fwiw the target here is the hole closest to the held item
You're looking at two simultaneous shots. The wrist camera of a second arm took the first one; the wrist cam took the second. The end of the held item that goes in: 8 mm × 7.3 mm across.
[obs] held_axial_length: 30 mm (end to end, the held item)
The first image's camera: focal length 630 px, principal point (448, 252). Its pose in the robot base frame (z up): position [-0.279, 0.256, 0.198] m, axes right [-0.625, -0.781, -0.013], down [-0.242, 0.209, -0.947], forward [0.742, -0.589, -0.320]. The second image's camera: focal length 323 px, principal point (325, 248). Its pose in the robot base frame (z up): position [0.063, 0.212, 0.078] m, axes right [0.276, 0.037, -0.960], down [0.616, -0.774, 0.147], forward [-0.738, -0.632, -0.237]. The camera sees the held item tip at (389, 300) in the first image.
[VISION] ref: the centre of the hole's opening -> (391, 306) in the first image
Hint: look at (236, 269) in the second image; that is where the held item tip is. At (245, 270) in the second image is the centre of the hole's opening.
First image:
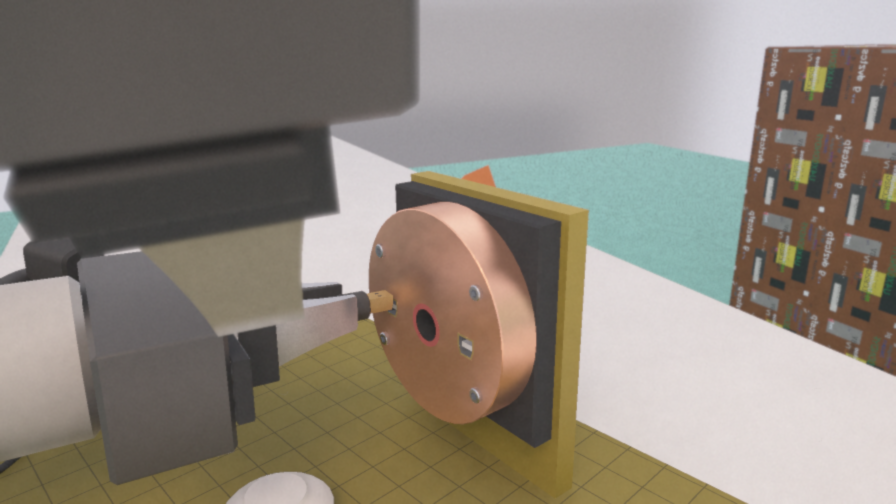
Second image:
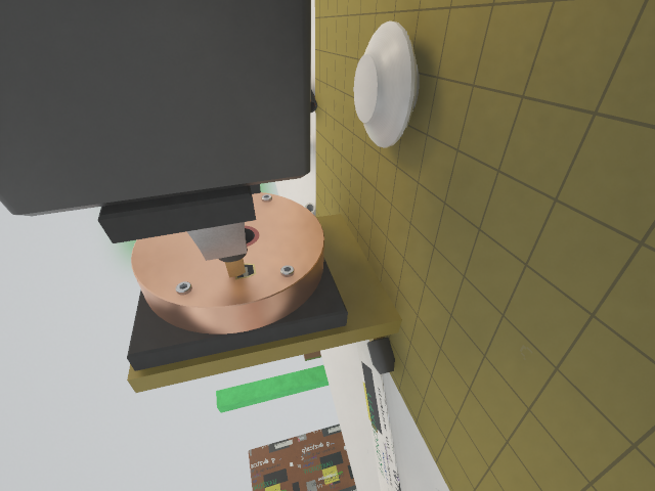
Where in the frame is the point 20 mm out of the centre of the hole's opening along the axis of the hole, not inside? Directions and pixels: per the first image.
(354, 317)
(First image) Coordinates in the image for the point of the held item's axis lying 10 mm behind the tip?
(369, 303)
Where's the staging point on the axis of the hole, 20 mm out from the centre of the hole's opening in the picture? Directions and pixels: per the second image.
(239, 235)
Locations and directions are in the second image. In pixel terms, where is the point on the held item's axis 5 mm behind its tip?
(235, 262)
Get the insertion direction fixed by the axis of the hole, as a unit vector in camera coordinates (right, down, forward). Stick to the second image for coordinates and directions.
[-0.04, 0.77, 0.63]
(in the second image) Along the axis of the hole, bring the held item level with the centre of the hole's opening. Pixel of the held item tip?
(237, 271)
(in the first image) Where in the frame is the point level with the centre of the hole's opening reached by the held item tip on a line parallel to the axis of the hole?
(391, 299)
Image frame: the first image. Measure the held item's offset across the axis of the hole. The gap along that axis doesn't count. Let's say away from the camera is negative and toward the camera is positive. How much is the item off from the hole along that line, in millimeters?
+1.9 mm
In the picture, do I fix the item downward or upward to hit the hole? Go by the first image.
Fix it downward in the picture.
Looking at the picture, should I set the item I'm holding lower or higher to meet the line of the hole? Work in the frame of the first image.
lower
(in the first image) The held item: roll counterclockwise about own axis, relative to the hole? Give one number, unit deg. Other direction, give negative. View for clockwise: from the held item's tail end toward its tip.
1
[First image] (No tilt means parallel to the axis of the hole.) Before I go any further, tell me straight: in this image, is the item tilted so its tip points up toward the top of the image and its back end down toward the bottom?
No
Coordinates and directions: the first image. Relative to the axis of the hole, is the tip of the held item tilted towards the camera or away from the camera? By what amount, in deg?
6° towards
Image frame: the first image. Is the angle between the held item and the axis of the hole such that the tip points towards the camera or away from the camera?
Towards
